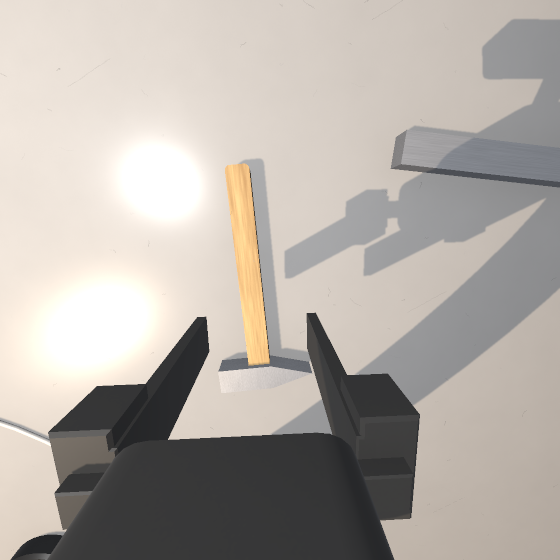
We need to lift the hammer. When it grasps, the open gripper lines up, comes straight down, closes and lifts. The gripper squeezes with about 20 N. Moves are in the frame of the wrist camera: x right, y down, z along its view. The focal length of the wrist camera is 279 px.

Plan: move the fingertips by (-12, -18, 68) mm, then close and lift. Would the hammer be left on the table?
No

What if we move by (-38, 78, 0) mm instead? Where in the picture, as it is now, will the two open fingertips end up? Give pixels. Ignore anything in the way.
(146, 460) and (245, 455)

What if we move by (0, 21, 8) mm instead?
(211, 363) and (305, 360)

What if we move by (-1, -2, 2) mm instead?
(207, 331) and (304, 327)

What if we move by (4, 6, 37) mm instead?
(226, 332) and (307, 329)

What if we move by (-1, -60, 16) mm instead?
(212, 240) and (303, 238)

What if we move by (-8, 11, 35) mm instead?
(209, 339) and (290, 336)

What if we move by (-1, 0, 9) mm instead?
(209, 331) and (303, 327)

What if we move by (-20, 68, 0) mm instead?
(175, 443) and (274, 438)
